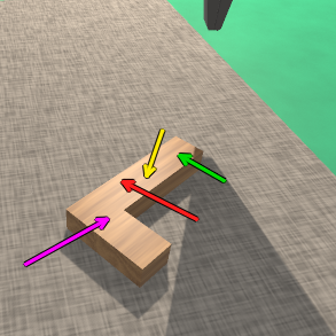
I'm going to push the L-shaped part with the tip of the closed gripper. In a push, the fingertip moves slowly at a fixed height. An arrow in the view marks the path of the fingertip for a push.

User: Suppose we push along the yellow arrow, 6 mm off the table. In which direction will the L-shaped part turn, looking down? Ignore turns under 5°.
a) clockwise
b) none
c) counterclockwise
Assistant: a
